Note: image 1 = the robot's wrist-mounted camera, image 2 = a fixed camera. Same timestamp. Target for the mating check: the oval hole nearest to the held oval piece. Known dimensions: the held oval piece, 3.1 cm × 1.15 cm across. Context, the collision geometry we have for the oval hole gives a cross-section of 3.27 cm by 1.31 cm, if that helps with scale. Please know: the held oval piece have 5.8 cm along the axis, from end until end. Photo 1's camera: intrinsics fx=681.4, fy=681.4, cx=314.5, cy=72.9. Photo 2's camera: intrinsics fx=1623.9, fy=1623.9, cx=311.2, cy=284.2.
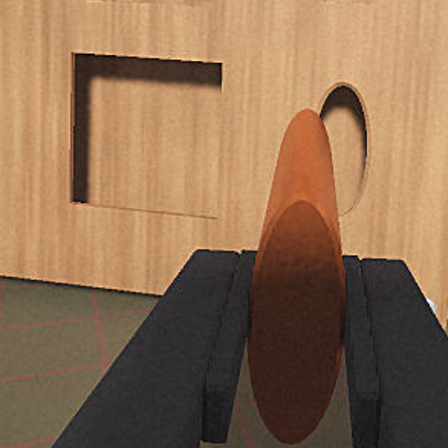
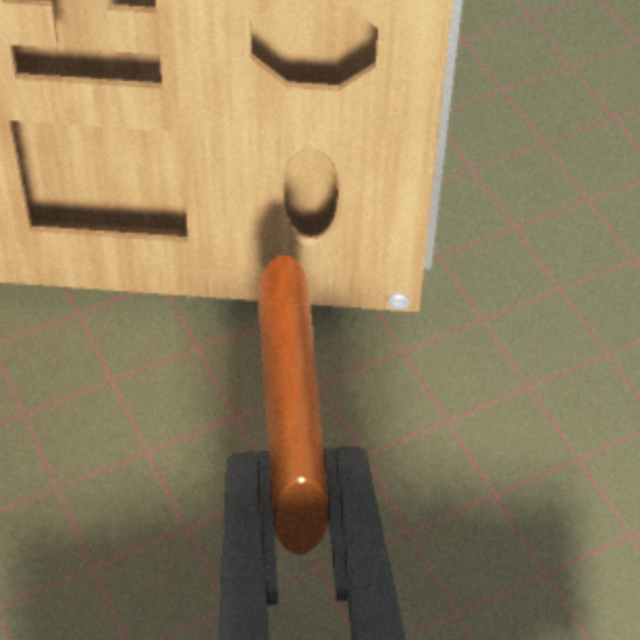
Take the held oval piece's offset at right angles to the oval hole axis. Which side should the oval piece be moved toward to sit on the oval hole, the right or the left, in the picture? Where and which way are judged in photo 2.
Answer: right
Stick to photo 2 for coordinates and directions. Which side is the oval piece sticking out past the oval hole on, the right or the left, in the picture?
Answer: left
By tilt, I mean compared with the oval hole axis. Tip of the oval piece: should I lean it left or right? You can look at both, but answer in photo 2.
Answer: Right.
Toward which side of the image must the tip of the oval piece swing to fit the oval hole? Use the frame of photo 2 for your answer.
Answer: Right
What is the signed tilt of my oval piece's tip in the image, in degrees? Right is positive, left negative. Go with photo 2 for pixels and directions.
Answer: -9°
